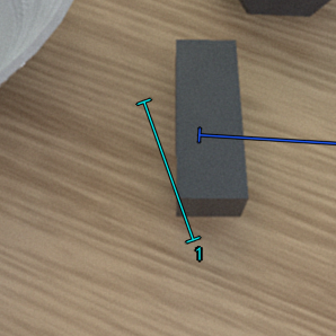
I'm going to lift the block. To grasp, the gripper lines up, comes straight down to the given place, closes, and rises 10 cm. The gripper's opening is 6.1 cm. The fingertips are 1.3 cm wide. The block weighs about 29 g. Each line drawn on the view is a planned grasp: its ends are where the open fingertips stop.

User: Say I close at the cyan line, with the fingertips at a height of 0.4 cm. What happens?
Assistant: A finger catches its edge, and pushes it aside.
